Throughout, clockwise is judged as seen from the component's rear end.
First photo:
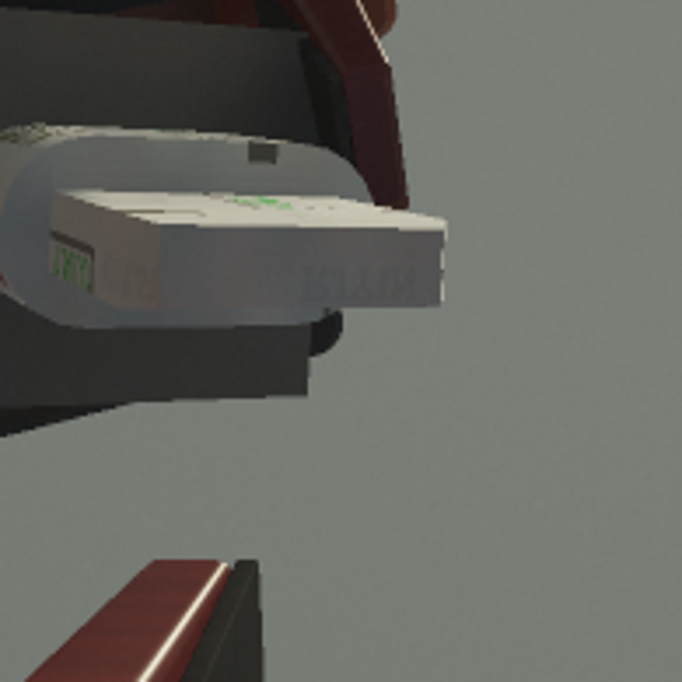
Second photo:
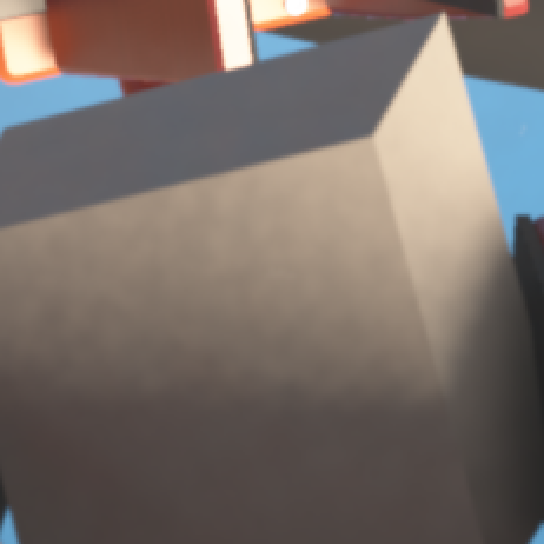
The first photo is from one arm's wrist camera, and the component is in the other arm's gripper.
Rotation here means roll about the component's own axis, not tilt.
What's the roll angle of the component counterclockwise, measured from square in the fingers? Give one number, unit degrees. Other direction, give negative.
16.2
